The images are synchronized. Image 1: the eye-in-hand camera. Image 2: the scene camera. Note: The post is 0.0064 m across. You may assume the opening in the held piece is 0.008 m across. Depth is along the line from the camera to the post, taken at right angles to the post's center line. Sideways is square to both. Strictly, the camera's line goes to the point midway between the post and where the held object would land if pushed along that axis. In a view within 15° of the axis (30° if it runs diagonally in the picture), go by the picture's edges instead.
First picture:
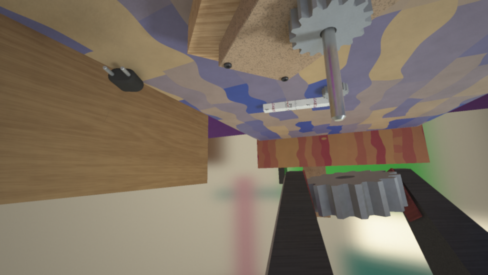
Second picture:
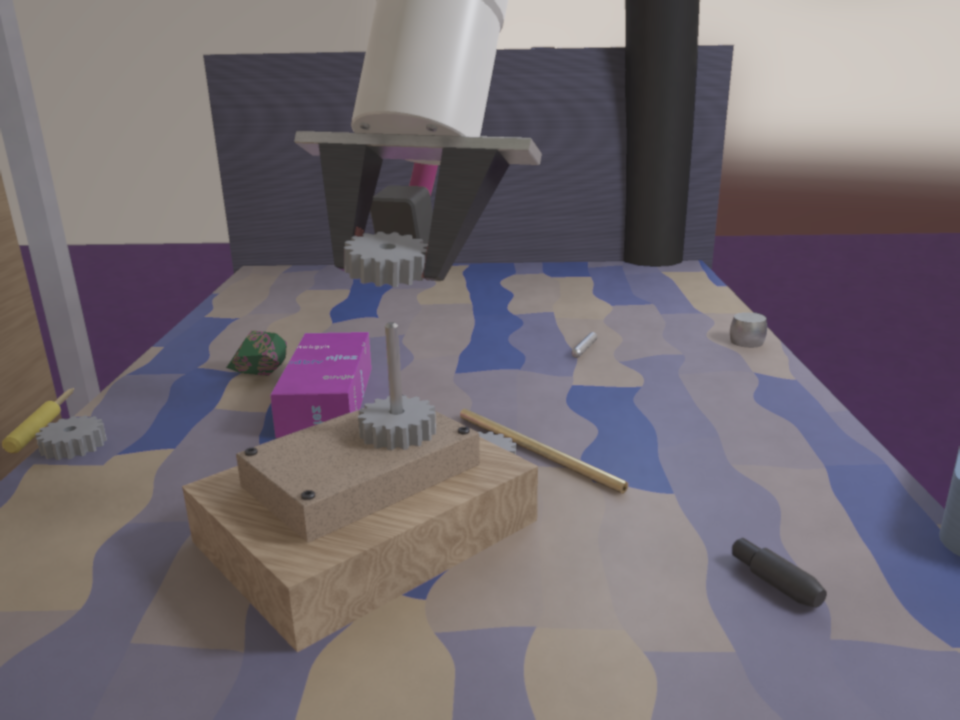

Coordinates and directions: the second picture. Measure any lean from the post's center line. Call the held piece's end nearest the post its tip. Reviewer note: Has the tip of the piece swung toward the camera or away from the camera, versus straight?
The tip has swung 7° away from the camera.
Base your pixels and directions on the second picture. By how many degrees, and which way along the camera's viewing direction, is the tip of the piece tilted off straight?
7° away from the camera
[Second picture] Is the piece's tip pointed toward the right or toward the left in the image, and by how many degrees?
Toward the left, 4°
